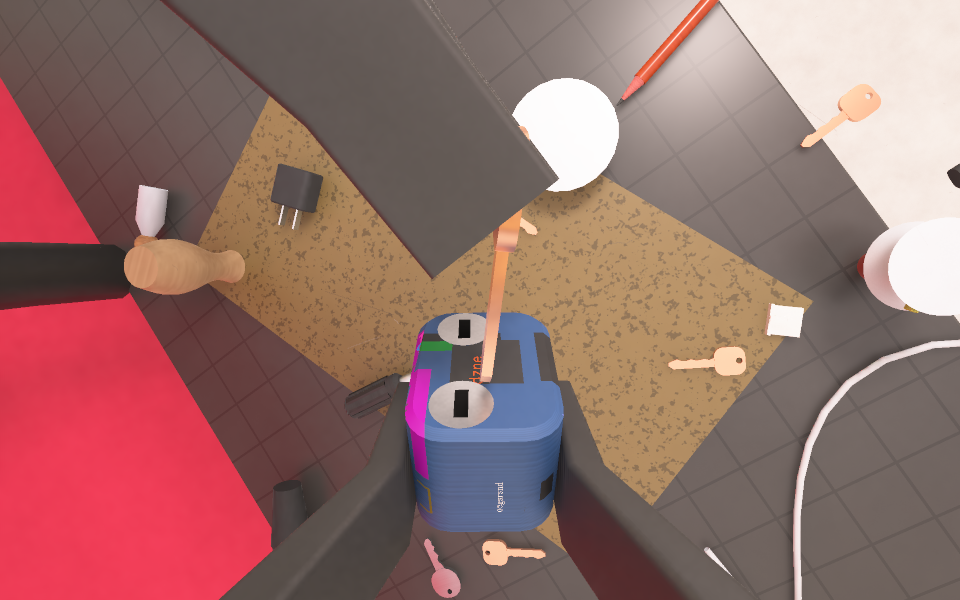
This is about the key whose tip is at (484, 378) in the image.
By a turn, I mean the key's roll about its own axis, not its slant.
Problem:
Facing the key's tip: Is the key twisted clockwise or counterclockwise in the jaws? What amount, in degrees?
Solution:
10.6° clockwise
